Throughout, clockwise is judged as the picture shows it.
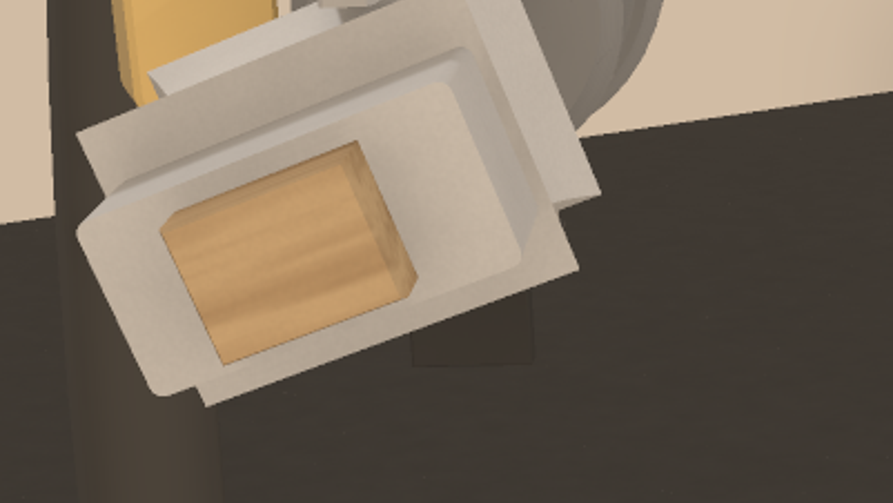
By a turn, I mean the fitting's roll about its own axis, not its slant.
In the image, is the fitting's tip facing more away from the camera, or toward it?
toward
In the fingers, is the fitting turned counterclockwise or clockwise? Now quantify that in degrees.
counterclockwise, 19°
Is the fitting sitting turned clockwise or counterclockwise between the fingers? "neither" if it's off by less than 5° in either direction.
counterclockwise
